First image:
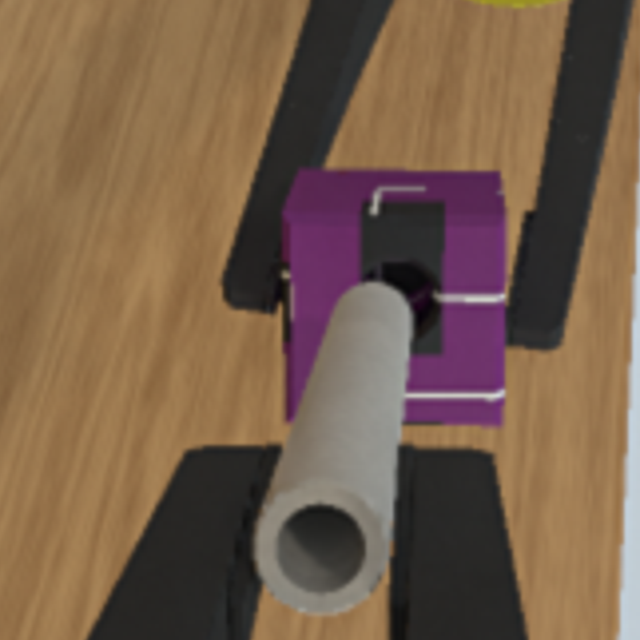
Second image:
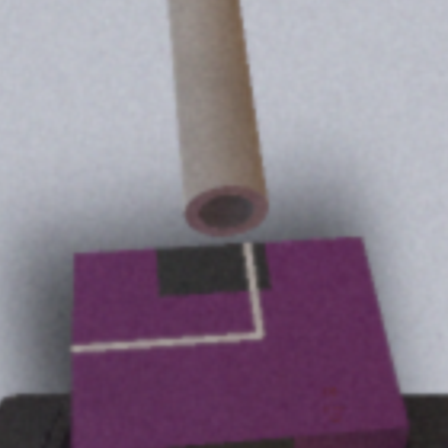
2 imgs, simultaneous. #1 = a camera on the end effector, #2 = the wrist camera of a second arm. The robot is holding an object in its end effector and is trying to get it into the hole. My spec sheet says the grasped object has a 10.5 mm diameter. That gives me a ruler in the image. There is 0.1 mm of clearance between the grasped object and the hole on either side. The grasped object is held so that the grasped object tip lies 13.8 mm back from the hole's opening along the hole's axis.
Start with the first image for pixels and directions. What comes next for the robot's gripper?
Swing the object's back end 8° away from the viewer, pivoting on its tip. Move the object 2.9 mm to the right and 1.4 mm away from the viewer. Then push it straight in.
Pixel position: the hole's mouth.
[396, 300]
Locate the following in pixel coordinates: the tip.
[371, 322]
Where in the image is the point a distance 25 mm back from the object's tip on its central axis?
[361, 369]
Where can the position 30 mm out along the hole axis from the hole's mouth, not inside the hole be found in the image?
[387, 383]
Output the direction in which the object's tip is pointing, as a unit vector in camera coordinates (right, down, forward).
[0.00, -0.02, 1.00]
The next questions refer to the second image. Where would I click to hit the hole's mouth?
[214, 308]
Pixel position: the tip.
[226, 211]
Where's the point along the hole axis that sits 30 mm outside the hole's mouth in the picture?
[195, 136]
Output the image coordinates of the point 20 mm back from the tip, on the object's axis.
[213, 92]
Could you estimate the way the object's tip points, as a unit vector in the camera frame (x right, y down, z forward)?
[0.14, 0.73, -0.67]
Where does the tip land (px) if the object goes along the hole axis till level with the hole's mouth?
[237, 297]
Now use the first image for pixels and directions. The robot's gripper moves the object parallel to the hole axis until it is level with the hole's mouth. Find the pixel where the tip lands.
[376, 287]
